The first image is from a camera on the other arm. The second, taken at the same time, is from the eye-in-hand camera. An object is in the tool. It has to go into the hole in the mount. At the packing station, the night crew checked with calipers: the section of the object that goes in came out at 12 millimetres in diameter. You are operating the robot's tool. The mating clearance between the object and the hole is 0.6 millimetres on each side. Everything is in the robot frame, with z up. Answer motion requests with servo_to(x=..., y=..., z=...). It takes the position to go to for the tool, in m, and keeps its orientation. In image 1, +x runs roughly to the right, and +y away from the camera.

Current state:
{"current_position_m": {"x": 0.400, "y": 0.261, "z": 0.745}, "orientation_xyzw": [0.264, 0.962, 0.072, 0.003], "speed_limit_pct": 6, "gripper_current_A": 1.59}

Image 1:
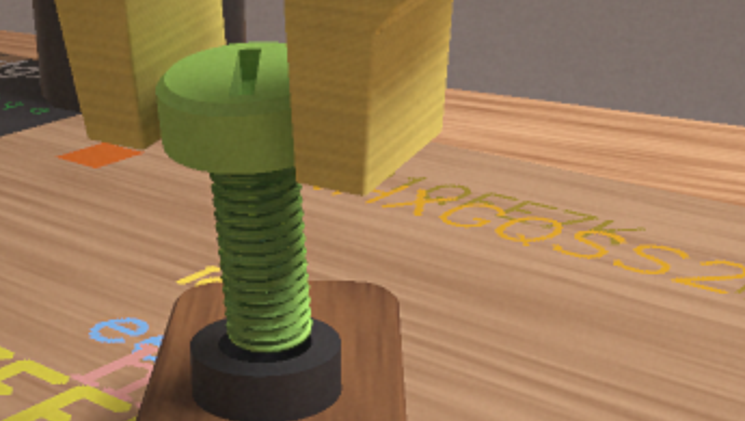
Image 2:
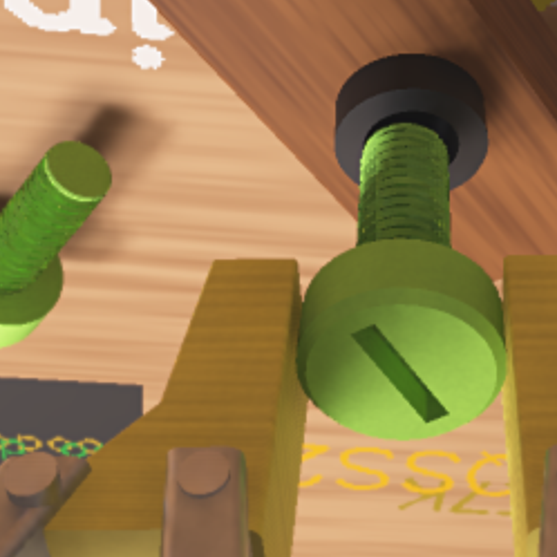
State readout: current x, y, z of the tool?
{"x": 0.400, "y": 0.261, "z": 0.745}
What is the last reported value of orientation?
[0.264, 0.962, 0.072, 0.003]
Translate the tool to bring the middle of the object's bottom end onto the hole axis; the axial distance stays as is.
servo_to(x=0.399, y=0.262, z=0.745)
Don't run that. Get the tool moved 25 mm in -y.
servo_to(x=0.400, y=0.236, z=0.745)
